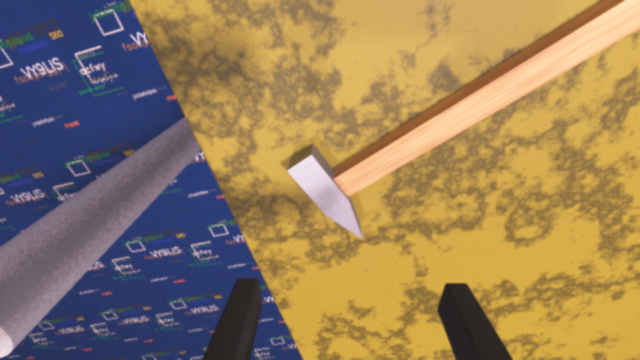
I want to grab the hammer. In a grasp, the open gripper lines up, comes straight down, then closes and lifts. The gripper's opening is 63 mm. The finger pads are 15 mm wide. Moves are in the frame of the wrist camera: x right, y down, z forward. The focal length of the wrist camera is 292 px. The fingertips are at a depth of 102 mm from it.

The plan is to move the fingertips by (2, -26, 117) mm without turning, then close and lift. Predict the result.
It's held firmly, and lifts cleanly.
